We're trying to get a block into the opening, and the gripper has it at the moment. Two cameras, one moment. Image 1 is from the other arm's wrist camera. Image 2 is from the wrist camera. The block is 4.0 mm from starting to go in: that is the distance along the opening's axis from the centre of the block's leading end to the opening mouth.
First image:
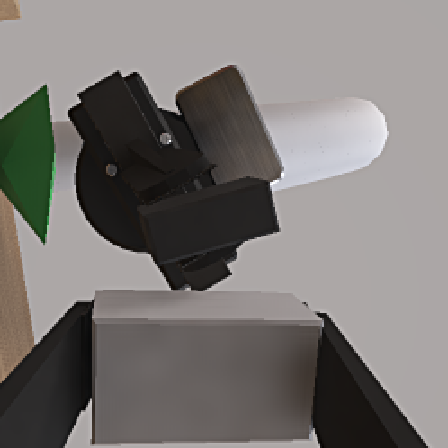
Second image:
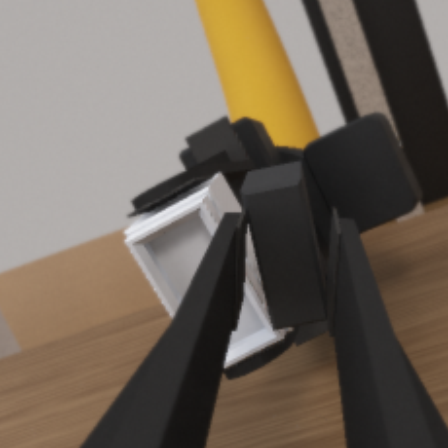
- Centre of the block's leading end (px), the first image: (213, 224)
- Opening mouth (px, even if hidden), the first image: (189, 336)
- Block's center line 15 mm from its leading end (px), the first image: (203, 217)
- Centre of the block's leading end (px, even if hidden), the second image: (288, 228)
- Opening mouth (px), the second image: (205, 291)
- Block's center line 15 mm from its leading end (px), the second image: (287, 246)
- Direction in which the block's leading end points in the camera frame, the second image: [0.00, -0.25, 0.97]
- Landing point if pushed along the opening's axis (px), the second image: (288, 224)
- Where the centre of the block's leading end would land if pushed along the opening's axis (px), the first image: (216, 226)
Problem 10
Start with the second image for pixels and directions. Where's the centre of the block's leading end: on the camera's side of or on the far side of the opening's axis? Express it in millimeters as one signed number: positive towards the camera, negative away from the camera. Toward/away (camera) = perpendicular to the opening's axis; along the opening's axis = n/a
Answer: +23.8
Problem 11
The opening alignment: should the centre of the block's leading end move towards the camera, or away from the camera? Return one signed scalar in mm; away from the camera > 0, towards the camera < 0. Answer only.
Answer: +23.8
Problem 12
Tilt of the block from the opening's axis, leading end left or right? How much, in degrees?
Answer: 1 degree left
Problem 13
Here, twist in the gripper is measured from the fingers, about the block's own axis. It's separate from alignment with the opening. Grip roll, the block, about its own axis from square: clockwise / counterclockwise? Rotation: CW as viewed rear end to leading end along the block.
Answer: Counterclockwise
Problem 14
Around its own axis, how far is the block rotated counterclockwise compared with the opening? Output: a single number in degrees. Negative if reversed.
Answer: -17
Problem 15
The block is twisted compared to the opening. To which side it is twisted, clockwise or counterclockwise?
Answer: Clockwise
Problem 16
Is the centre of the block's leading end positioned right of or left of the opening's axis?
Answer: Right
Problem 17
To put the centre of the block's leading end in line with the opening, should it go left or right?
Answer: Left
